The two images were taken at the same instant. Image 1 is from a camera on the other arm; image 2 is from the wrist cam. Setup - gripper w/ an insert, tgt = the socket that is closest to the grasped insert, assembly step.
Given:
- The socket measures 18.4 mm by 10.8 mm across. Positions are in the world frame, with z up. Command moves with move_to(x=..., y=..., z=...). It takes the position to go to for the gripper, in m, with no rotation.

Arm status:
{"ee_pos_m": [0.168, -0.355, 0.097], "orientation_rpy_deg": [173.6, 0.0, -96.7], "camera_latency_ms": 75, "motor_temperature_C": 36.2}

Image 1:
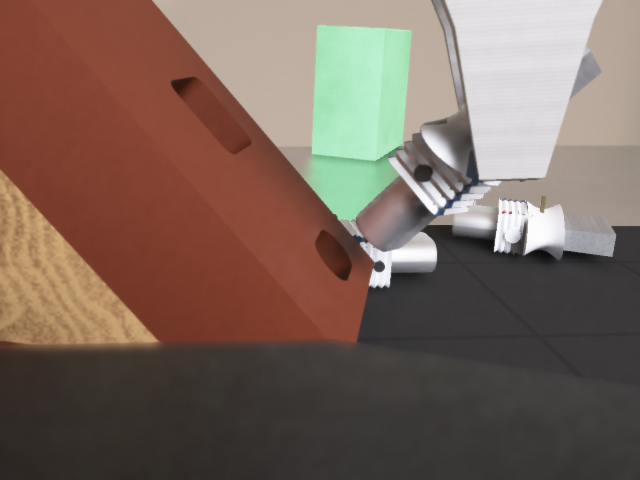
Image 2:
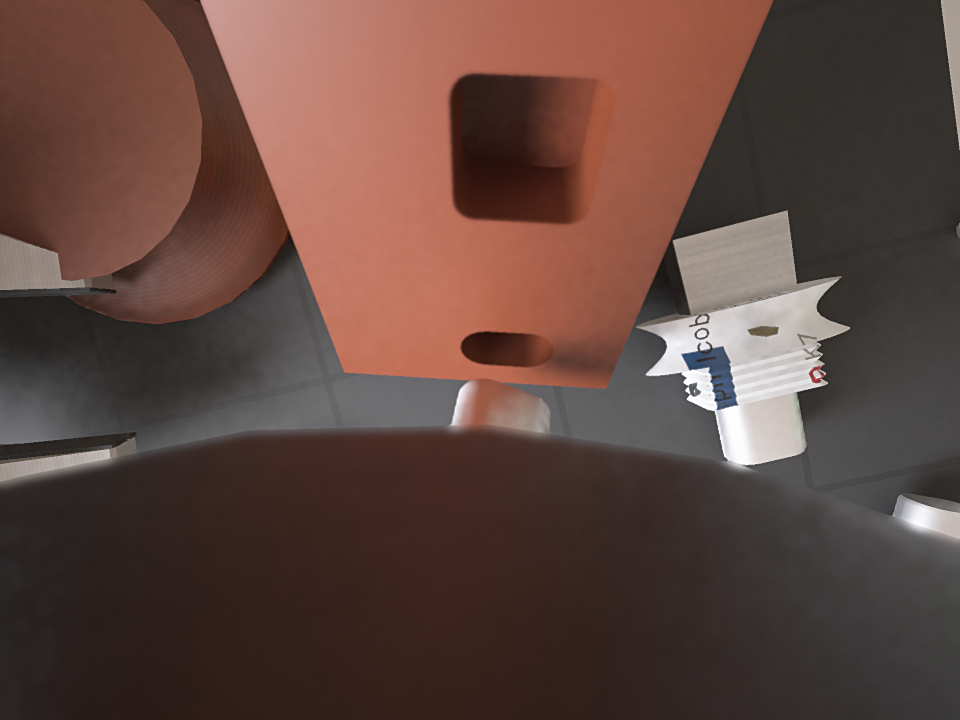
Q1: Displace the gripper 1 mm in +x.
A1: move_to(x=0.169, y=-0.355, z=0.097)
